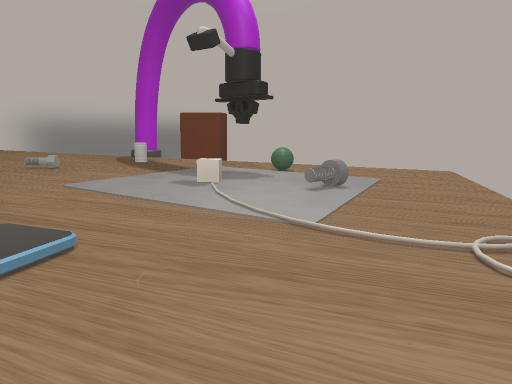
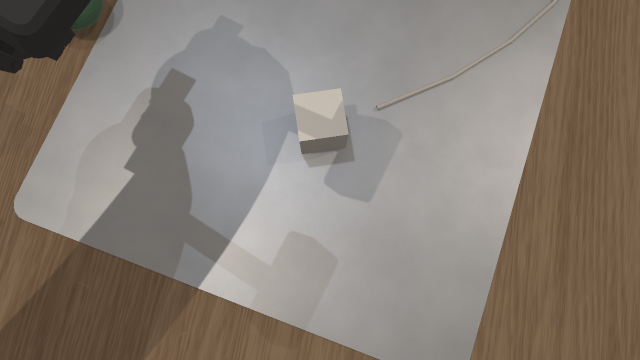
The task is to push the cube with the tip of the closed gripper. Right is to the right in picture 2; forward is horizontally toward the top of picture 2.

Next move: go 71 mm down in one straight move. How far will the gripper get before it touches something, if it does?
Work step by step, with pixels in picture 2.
Path of the gripper's tip: (52, 40) to (116, 92)
Height above the table: 92 mm to 21 mm
Nothing is in the way.
Answer: All the way
